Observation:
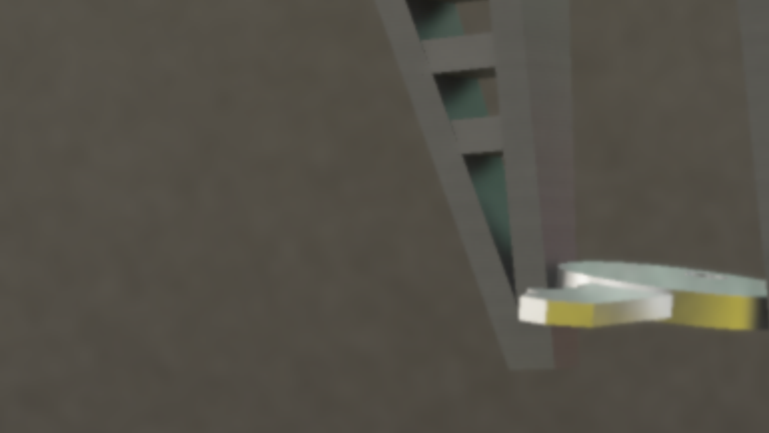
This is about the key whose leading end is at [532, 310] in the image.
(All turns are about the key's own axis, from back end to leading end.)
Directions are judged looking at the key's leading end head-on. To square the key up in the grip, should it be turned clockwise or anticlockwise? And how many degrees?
anticlockwise, 10.6 deg

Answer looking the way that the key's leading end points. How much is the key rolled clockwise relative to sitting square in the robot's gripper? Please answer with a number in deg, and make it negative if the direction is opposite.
-10.6
